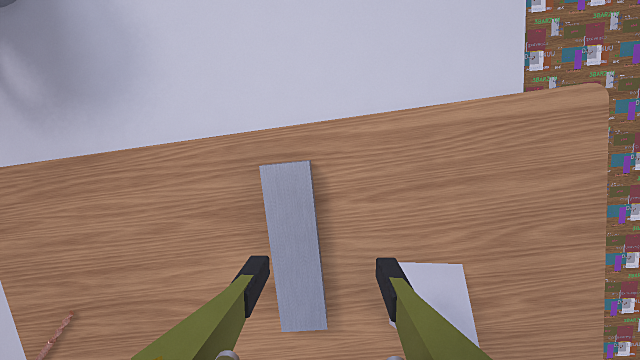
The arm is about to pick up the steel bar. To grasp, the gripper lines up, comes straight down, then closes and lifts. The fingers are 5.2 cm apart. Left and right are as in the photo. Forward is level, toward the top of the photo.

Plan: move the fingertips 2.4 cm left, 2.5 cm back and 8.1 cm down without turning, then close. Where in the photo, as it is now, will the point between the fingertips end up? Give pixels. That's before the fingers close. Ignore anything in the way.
(296, 246)

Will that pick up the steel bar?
Yes.
